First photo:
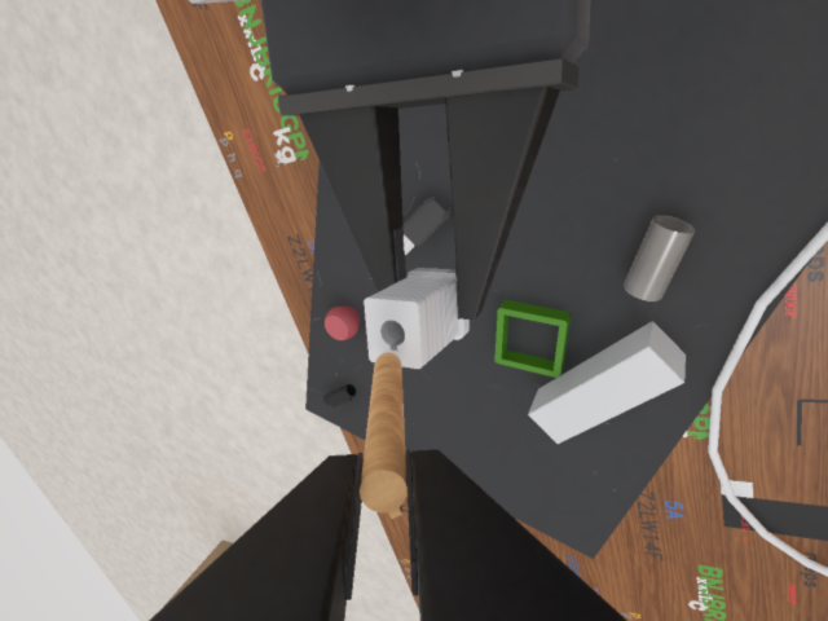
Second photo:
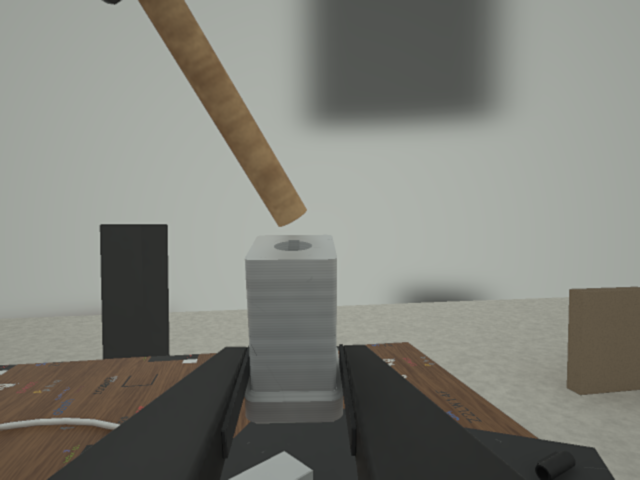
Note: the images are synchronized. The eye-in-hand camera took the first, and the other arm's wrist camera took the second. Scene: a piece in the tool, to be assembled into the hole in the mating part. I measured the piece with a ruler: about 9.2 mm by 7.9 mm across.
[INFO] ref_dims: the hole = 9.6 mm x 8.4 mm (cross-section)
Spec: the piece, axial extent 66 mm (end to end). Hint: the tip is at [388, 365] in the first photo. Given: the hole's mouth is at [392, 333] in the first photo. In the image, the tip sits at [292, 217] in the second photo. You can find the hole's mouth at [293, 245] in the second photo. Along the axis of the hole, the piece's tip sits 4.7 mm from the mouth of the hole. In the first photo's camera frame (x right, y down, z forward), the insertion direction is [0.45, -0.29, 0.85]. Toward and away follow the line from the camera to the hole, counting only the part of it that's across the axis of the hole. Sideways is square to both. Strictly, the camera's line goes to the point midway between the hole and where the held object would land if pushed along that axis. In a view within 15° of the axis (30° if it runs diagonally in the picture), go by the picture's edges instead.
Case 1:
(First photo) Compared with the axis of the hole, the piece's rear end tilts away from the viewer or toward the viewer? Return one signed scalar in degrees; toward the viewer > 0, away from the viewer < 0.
26

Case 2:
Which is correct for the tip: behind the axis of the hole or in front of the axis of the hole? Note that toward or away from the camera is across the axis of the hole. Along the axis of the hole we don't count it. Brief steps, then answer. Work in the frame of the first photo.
The first photo: tip at [388, 365], hole at [392, 333]
The second photo: tip at [292, 217], hole at [293, 245]
Let g be the gap along the axis, d the offset away from the first photo's camera, and s the offset downward in the first photo
s ≈ 6.8 mm
In the first photo it looks 6.3 mm out along the axis: 0.58 g + 0.81 d - 0.03 s = 6.3
In the second photo it looks 6.6 mm out along the axis: 0.97 g + 0.14 d + 0.21 s = 6.6
Solving: g = 4.7 mm, d = 4.7 mm
Answer: Behind

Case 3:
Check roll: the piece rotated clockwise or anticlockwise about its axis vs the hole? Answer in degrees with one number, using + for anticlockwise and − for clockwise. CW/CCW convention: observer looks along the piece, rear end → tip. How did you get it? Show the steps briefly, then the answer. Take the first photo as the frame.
Across its tip, its midline runs from [376, 370] to [400, 359]
Matched to the hole, that would run from [374, 366] to [401, 364]
So it's rolled about 22° anticlockwise
Answer: 22
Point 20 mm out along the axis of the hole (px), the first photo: [356, 358]
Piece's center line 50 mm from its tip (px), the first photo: [385, 446]
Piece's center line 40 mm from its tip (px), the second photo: [193, 54]
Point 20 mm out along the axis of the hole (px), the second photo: [291, 151]
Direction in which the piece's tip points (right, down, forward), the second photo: [0.49, 0.82, 0.30]
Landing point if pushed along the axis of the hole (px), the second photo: [293, 236]
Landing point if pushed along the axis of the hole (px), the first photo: [395, 359]

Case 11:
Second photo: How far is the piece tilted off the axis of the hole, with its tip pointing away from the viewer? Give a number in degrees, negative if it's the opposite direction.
4

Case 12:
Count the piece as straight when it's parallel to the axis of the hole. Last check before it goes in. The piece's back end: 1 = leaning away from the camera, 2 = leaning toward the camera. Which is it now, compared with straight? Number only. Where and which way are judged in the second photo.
2
